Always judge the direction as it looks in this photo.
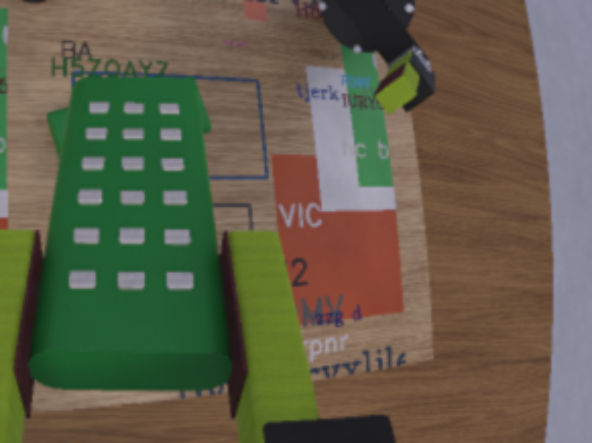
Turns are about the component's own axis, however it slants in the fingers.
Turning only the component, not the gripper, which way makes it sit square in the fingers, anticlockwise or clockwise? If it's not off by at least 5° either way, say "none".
none
